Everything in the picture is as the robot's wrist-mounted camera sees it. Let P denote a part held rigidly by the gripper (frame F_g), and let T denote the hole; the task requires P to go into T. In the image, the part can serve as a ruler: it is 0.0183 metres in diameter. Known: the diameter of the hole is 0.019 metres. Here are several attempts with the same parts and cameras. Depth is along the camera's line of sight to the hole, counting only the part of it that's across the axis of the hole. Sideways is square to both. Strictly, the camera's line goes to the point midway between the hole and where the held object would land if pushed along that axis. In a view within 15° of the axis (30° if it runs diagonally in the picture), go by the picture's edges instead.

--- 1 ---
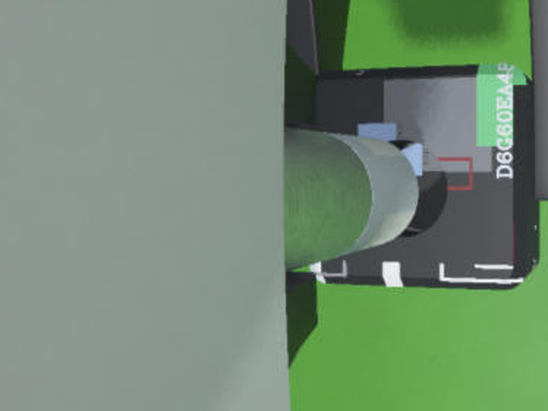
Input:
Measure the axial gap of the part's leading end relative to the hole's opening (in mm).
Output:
18.4 mm

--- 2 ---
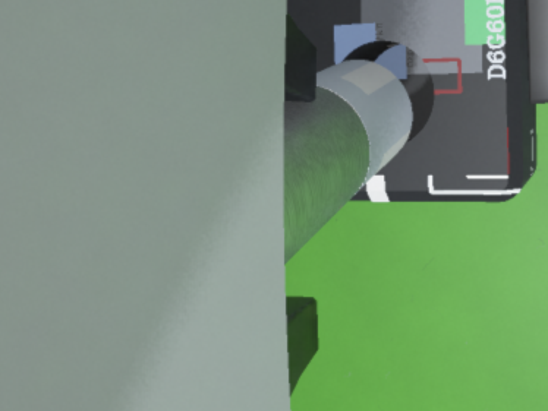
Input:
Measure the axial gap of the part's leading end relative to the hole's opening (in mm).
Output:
6.6 mm

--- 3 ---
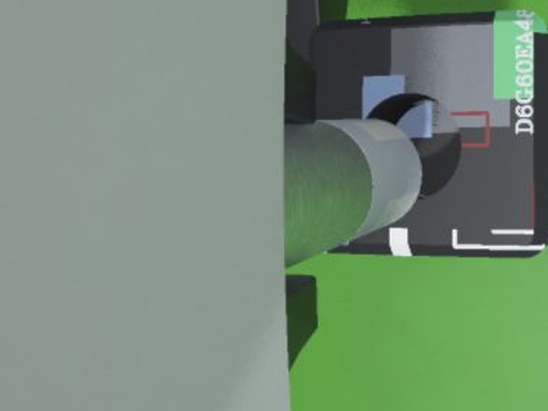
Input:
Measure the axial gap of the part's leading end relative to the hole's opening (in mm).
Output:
6.3 mm

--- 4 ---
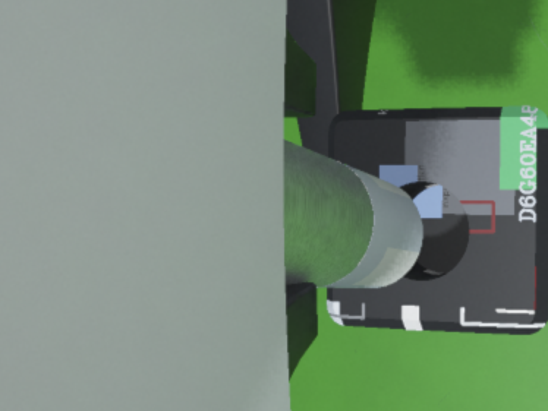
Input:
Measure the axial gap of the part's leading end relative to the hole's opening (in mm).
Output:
17.7 mm

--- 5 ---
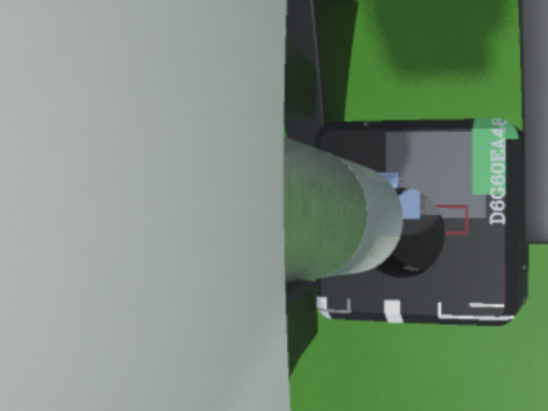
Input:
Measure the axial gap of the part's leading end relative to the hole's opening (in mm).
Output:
30.3 mm

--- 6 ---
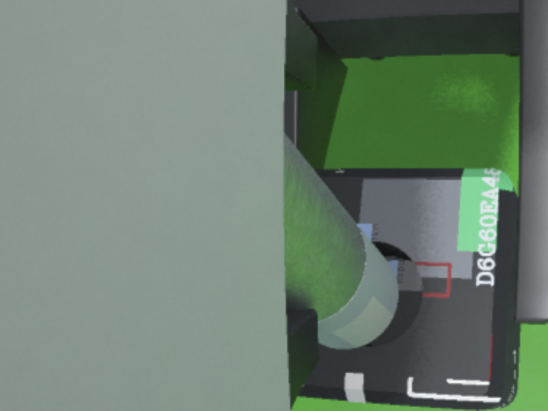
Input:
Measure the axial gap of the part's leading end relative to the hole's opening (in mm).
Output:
7.1 mm

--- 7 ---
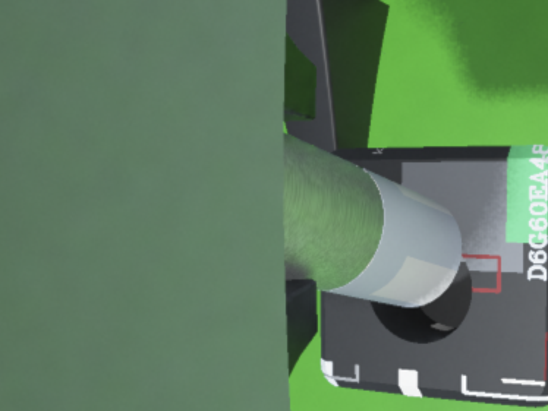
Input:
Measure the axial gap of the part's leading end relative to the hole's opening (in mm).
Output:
2.2 mm

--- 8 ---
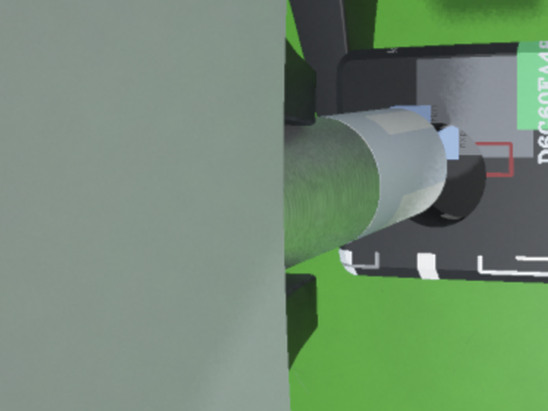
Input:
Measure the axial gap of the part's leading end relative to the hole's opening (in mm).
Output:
11.6 mm
